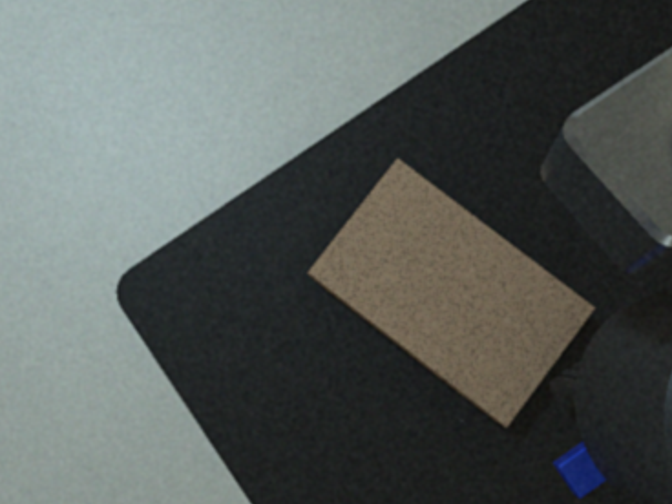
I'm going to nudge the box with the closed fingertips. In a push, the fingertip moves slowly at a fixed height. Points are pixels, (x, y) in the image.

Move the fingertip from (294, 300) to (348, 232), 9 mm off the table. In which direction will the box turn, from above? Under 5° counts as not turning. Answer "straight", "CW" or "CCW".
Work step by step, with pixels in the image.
In the image, it goes mostly up.
The center of mass is at (446, 291).
The push's line passes left of the center of mass.
Pushing up, left of the center of mass, turns it clockwise.
Answer: CW
